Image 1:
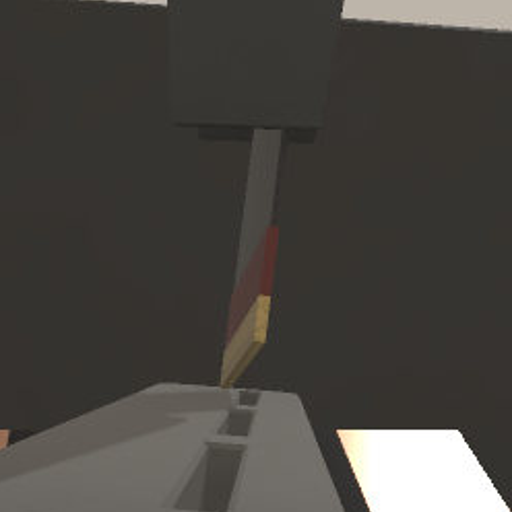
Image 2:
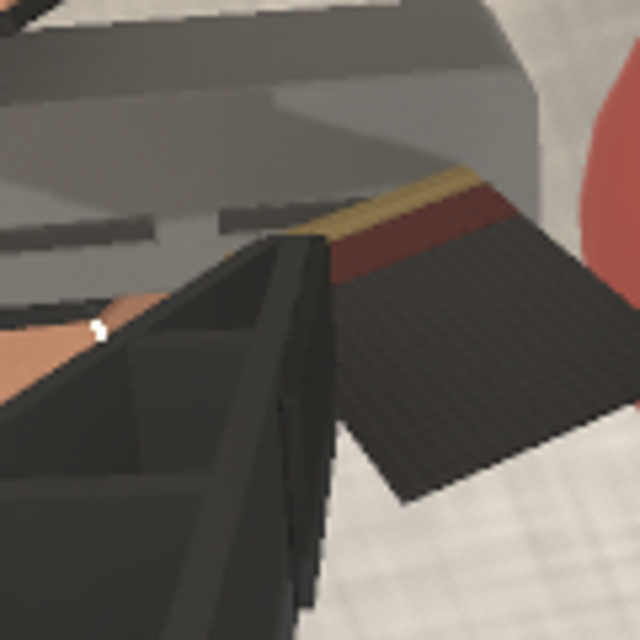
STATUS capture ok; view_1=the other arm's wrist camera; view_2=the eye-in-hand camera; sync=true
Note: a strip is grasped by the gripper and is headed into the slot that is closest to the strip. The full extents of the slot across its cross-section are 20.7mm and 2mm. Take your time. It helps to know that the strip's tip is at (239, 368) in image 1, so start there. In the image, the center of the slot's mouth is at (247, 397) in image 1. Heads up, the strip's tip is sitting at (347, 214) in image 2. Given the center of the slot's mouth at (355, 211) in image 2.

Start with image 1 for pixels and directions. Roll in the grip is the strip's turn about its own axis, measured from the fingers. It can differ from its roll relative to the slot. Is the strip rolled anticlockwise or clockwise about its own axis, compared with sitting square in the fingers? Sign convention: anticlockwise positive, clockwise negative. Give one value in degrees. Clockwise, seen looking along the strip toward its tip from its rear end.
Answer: 10

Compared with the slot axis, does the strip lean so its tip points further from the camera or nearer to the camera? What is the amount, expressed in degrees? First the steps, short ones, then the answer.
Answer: If it were straight, the strip would be seen about 88° from end-on
It's seen about 104° from end-on
Its rear end leans 104 - 88 = 16° further from the camera, so its tip points nearer to the camera
Answer: 16° nearer

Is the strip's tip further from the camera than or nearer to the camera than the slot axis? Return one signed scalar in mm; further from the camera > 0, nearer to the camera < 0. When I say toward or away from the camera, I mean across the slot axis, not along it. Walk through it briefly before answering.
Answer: Image 1: tip at (239, 368), slot at (247, 397)
Image 2: tip at (347, 214), slot at (355, 211)
Let g be the gap along the axis, d the offset away from image 1's camera, and s the offset to the right in image 1
s ≈ -1.0 mm
In image 1 it looks 2.7 mm out along the axis: 1.0 g + 0.06 d = 2.7
In image 2 it looks -0.6 mm across the axis (right is positive): 1.0 d - 0.1 s = -0.6
Solving: g = 2.7 mm, d = -0.7 mm
Answer: -0.7

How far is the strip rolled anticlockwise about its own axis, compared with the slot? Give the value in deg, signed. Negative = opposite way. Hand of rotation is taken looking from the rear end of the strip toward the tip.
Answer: 10
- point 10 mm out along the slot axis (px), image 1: (258, 291)
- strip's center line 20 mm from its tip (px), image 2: (454, 325)
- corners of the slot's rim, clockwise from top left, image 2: (217, 211), (488, 187), (489, 211), (219, 235)
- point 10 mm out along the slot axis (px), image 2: (365, 265)
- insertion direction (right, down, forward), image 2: [-0.14, -0.30, 0.94]
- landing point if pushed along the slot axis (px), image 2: (344, 200)
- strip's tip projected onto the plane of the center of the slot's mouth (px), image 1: (236, 397)

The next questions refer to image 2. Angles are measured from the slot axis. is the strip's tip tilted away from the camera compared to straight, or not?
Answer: no

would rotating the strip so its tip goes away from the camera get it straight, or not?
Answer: yes

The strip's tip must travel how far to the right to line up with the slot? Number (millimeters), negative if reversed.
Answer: 0.6
